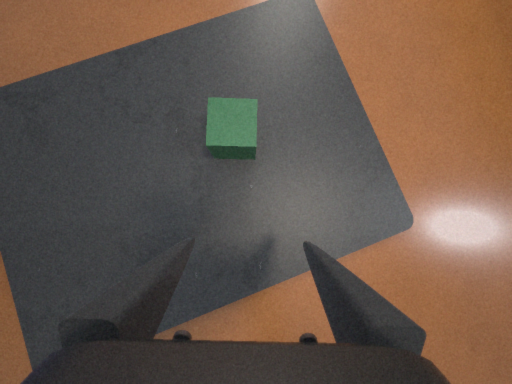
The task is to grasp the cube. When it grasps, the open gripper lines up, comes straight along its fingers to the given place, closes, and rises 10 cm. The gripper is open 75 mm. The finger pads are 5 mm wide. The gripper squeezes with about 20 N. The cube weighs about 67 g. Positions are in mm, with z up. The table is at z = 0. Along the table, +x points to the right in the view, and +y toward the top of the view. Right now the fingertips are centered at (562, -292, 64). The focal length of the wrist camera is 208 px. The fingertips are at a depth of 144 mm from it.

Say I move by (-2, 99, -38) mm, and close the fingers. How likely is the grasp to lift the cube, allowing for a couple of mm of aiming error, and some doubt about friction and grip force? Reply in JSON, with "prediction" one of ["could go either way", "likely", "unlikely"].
{"prediction": "likely"}

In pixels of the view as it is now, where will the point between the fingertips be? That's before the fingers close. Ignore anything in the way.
(247, 127)

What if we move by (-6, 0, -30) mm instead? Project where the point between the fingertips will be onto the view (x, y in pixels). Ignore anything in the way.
(242, 237)

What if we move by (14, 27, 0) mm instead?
(269, 203)
